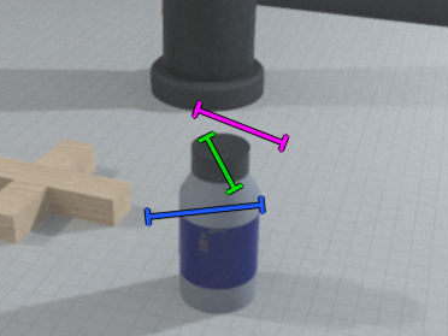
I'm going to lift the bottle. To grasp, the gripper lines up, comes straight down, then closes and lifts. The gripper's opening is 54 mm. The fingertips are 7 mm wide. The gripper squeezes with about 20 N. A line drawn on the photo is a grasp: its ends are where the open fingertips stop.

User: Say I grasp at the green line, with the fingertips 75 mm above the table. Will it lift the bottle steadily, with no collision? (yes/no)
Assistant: yes
